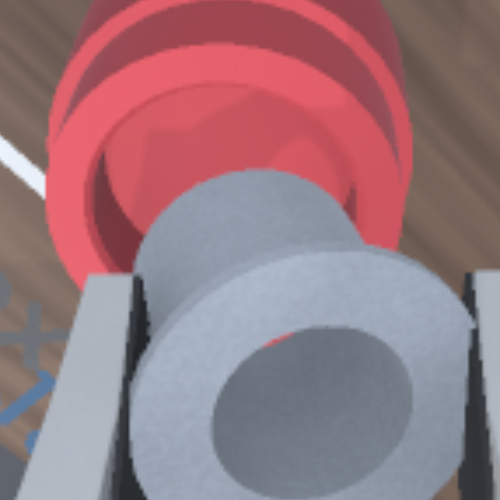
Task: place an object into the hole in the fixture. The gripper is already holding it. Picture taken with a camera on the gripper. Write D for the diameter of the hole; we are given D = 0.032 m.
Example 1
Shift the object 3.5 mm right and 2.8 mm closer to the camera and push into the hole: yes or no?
No. That move goes the wrong way. Tilt the object's back end 15 degrees left and 5 degrees farther from the camera, pivoting on its leading end. Shift the object 3.5 mm left and 2.8 mm closer to the camera. Then push it straight in.
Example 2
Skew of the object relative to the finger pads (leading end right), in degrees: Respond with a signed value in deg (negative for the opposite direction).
-15
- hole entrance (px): (224,212)
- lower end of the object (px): (247,275)
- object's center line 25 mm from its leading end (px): (303,394)
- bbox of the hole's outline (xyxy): [91, 90, 356, 321]
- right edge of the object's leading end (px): (357,272)
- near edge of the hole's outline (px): (234,90)
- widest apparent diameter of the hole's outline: 266 px
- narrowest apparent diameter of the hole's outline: 231 px
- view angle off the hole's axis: 30 degrees
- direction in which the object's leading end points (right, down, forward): [-0.25, -0.49, 0.83]
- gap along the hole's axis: 9.2 mm
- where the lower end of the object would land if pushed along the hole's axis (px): (250,235)
